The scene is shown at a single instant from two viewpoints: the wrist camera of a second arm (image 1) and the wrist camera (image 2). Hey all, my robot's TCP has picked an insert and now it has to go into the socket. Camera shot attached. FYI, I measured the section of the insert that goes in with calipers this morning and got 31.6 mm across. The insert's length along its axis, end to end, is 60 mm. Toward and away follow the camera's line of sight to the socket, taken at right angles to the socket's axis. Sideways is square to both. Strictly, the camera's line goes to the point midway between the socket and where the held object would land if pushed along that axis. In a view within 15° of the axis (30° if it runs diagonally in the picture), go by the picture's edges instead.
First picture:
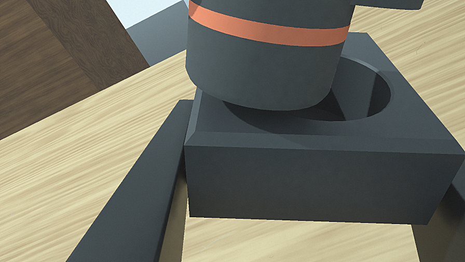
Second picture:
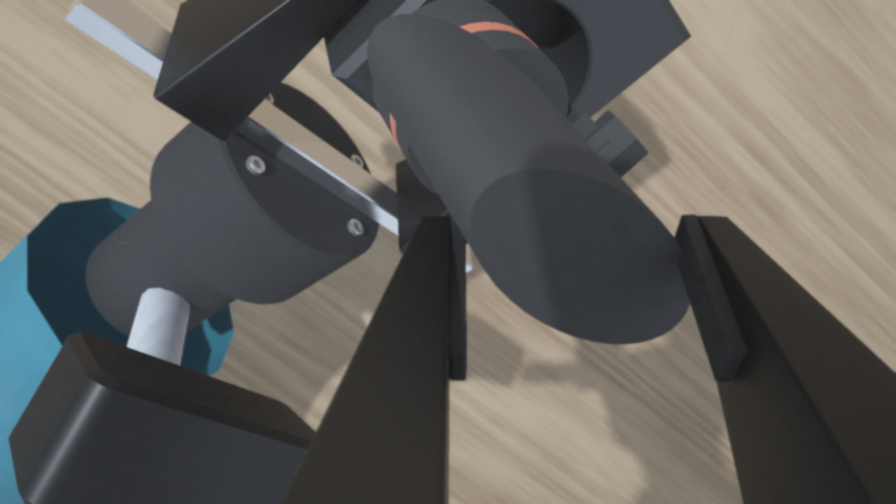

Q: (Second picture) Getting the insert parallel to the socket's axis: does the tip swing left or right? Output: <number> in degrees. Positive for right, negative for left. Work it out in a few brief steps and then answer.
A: Tip at [445, 70]
50 mm back along its center line: [566, 230]
If it were straight, that would be at [520, 238]
The difference has a component of 43.8 px right
At about 6.69 px/mm, that's 43.8 / 6.69 = 6.5 mm
Its rear end leans asin(6.5 / 50) = 7° that way, so its tip points left
=> +7
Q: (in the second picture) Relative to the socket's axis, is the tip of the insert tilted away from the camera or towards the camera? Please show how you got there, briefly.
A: Tip at [445, 70]
50 mm back along its center line: [566, 230]
If it were straight, that would be at [520, 238]
The difference has a component of 16.2 px away from the camera
At about 4.4 px/mm, that's 16.2 / 4.4 = 3.7 mm
Its rear end leans asin(3.7 / 50) = 4° that way, so its tip points towards the camera
=> towards
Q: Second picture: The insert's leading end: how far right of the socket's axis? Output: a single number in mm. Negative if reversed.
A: -11.2
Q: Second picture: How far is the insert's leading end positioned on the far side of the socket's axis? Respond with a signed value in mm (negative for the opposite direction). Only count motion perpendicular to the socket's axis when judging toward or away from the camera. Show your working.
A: The second picture: tip at [445, 70], socket at [511, 79]
The first picture: tip at [256, 78], socket at [313, 77]
Let g be the gap along the axis, d the offset away from the second picture's camera, and s the offset to the right in the second picture
s ≈ -11.2 mm
In the second picture it looks -8.4 mm out along the axis: 0.58 g + 0.81 d + 0.05 s = -8.4
In the first picture it looks -2.0 mm out along the axis: 0.9 g + 0.44 s = -2.0
Solving: g = 3.3 mm, d = -12.0 mm
=> -12.0
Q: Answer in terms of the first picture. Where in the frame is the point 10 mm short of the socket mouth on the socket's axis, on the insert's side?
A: [321, 38]
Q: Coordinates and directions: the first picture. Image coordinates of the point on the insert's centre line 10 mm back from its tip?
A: [264, 33]
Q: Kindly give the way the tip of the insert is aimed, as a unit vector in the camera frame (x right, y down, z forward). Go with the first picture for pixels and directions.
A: [-0.13, 0.86, 0.50]
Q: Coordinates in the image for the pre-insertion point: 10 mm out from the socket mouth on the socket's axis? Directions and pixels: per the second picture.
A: [525, 104]
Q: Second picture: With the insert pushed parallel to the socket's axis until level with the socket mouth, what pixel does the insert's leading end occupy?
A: [441, 62]
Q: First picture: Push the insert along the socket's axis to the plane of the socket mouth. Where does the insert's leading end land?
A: [255, 91]
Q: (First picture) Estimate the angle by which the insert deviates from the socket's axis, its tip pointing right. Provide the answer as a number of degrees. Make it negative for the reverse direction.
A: -5
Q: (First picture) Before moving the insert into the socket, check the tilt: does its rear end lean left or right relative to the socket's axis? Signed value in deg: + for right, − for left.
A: +5
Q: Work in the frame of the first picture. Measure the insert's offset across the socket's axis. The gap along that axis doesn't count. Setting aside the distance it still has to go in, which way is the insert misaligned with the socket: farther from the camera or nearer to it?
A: Nearer
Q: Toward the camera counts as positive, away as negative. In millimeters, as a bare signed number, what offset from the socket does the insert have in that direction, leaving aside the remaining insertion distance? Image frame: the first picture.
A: 10.1
